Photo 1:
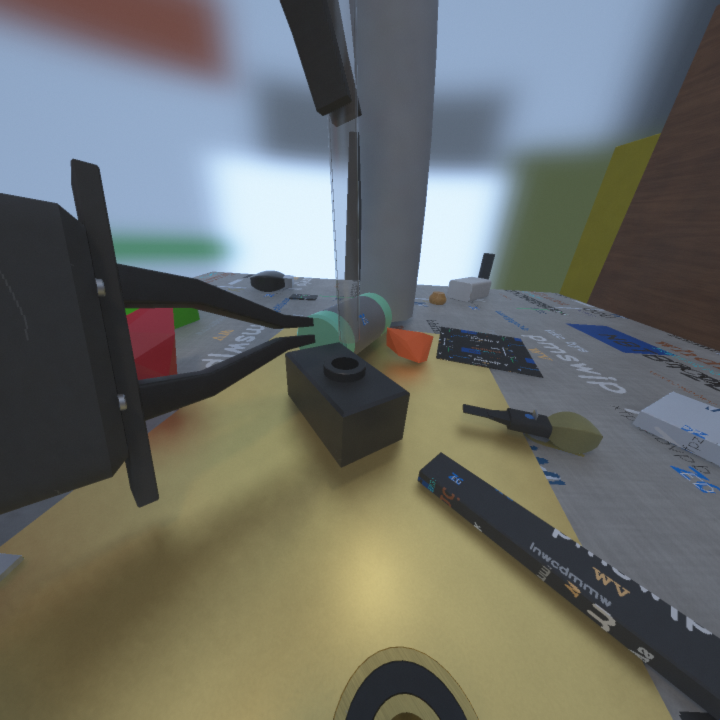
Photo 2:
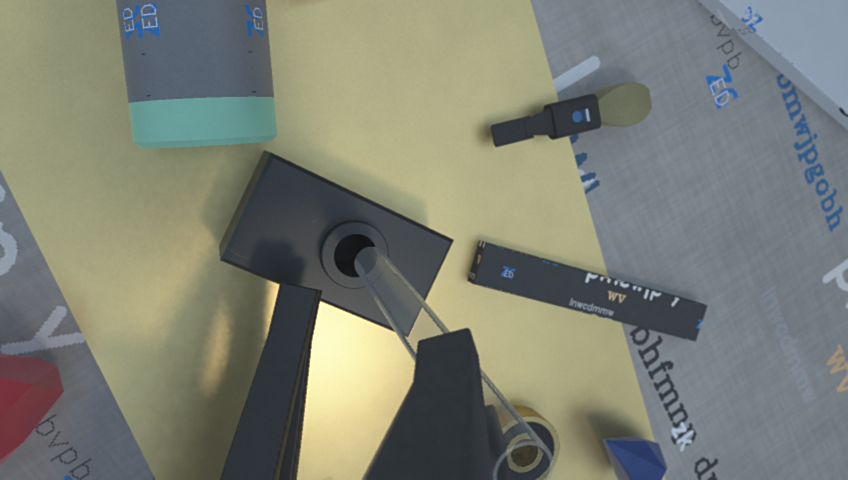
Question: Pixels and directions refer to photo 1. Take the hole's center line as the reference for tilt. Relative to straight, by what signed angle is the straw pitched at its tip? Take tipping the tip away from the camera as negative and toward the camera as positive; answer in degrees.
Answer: -5°
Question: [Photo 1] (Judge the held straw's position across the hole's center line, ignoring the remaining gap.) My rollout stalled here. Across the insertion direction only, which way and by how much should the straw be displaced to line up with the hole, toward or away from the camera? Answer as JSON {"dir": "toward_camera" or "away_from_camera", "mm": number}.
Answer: {"dir": "away_from_camera", "mm": 1}
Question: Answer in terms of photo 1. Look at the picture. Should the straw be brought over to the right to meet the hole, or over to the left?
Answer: left
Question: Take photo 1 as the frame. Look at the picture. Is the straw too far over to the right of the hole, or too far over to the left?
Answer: right
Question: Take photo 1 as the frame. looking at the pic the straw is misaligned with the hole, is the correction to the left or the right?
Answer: to the left
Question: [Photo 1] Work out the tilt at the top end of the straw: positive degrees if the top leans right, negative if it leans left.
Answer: -4°
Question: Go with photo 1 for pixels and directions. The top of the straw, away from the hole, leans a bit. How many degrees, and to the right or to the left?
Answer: 4° to the left
